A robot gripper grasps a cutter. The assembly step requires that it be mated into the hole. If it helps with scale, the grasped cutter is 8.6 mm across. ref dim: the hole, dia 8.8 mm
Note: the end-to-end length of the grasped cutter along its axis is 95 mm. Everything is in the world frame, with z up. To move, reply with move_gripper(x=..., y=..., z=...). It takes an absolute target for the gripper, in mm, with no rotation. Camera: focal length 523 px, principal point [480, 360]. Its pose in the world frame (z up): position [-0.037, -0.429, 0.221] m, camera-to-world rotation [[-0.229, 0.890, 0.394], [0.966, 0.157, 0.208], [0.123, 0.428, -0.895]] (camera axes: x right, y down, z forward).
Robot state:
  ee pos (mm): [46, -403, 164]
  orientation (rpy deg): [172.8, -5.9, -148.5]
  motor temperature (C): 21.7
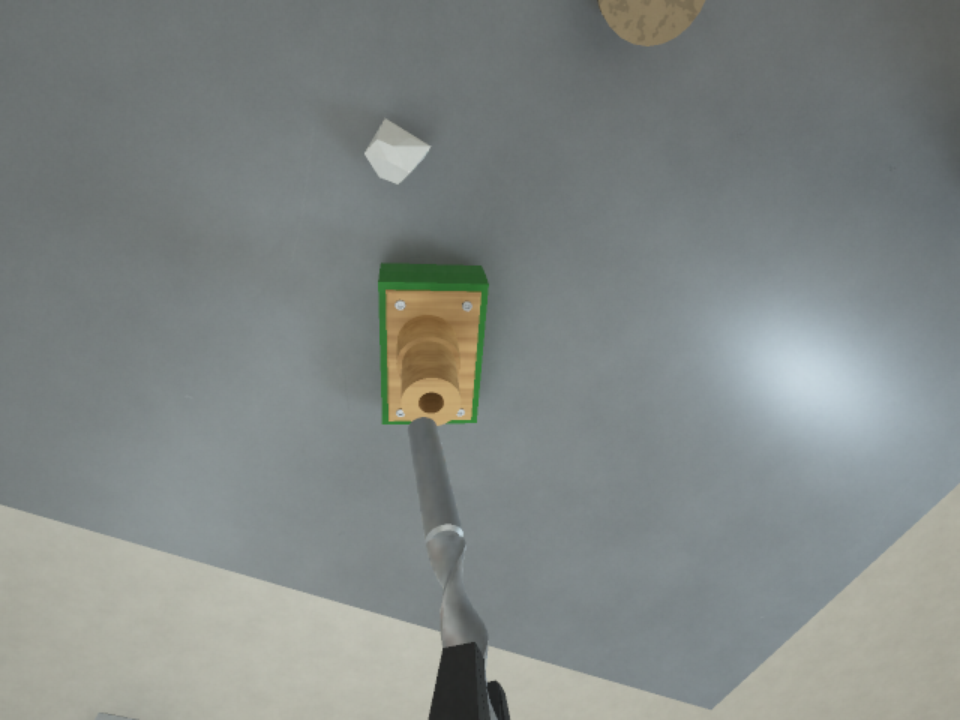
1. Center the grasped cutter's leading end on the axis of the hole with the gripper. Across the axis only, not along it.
move_gripper(x=55, y=-398, z=163)

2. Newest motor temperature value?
21.7 C

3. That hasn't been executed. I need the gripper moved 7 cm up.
move_gripper(x=46, y=-403, z=234)
